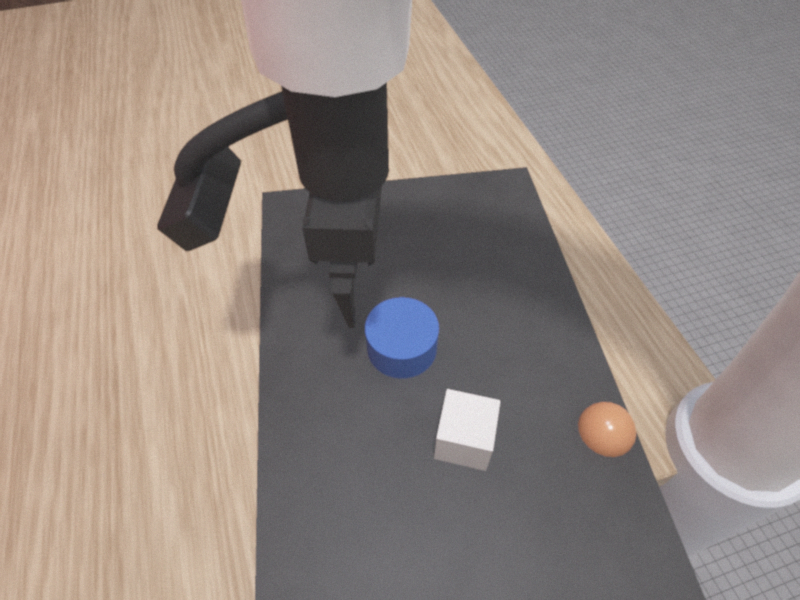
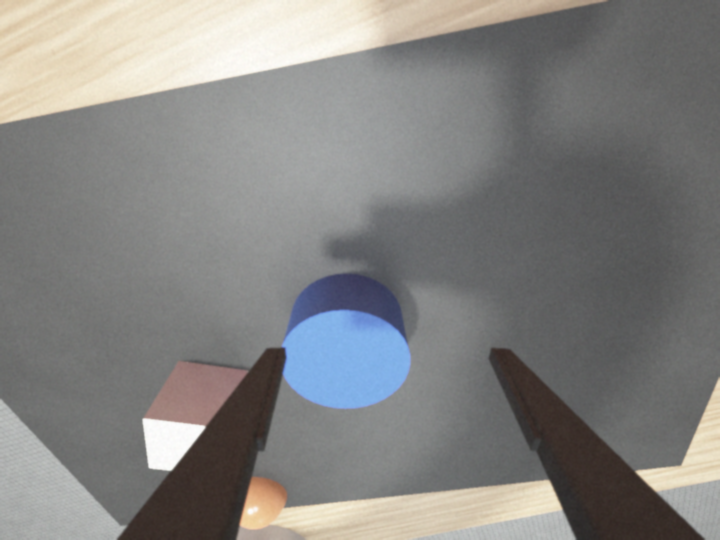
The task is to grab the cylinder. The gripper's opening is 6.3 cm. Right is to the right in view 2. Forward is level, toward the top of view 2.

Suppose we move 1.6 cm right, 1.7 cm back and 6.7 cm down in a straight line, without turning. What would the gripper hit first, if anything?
The cylinder
